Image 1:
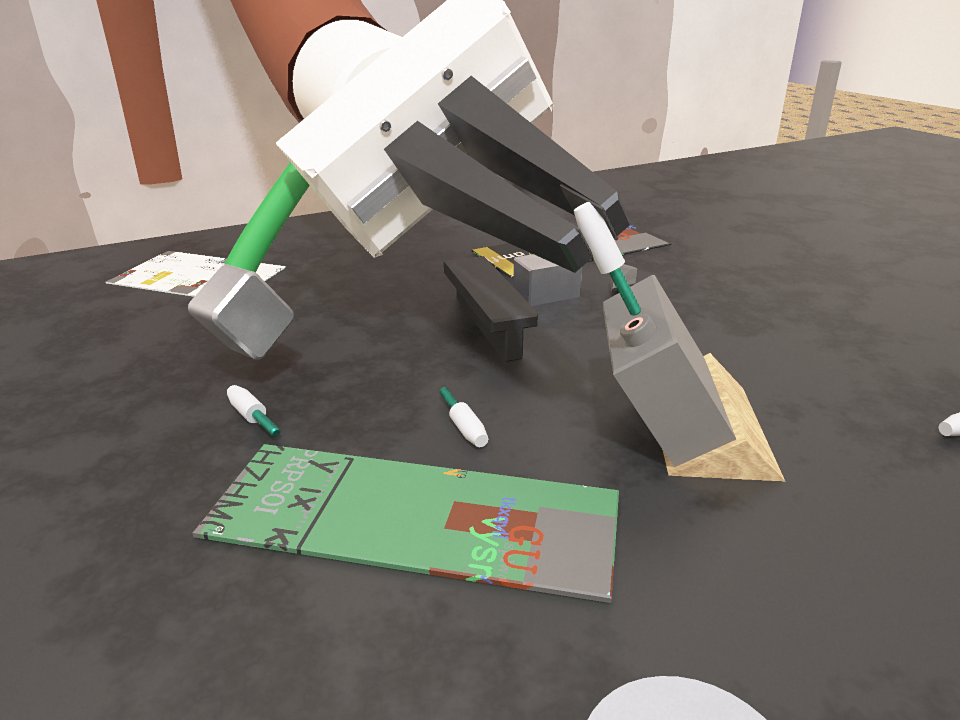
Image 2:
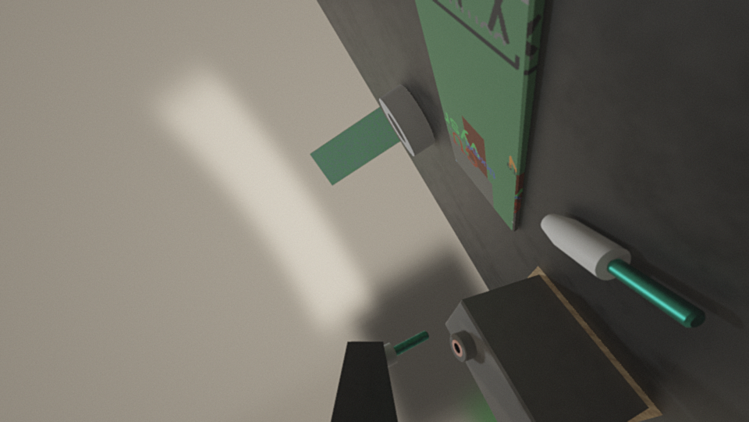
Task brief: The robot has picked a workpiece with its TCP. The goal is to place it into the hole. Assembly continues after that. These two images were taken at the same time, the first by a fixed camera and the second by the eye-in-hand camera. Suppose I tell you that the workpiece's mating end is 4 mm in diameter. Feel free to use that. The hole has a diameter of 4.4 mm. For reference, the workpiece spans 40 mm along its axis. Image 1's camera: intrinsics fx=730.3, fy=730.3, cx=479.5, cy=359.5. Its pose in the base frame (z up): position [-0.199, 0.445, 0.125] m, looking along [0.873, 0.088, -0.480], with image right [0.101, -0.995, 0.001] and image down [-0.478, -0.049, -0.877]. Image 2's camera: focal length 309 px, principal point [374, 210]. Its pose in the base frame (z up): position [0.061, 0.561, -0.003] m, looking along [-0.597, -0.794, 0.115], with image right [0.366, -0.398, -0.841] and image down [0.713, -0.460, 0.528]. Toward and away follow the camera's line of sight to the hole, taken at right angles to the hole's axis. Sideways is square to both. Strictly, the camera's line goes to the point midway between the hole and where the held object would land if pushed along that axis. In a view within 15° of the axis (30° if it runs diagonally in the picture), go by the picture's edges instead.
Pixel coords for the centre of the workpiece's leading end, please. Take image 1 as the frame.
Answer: [636, 313]
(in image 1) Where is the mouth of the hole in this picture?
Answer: [633, 323]
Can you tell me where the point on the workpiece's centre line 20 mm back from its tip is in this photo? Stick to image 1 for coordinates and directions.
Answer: [610, 261]
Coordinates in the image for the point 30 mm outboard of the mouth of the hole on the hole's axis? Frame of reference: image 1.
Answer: [590, 255]
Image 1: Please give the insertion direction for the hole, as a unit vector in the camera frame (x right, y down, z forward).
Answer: [0.56, 0.75, 0.36]
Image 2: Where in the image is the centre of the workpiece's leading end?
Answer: [427, 334]
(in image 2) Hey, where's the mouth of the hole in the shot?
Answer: [457, 348]
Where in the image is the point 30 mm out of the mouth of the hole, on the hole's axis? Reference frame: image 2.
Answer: [394, 372]
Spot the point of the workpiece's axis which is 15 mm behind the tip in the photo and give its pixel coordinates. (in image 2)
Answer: [398, 349]
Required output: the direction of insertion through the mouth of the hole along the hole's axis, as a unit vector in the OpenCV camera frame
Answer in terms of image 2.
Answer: [0.92, -0.17, 0.34]
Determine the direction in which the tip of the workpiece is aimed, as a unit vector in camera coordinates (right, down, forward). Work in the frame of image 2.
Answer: [0.89, -0.29, 0.36]
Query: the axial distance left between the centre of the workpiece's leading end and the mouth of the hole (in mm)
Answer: 8.0
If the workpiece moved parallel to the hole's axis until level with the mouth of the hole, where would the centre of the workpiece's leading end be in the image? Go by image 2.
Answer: [442, 329]
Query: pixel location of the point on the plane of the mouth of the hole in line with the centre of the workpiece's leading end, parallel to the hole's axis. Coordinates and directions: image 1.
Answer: [648, 331]
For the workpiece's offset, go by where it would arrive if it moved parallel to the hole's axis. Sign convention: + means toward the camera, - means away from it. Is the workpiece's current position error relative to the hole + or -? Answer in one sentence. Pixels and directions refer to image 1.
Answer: The error is +.
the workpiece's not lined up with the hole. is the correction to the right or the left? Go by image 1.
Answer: to the left
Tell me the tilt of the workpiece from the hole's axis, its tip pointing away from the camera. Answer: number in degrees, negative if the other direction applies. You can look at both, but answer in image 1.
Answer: -6
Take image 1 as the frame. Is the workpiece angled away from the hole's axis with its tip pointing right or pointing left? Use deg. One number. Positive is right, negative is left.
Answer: -4
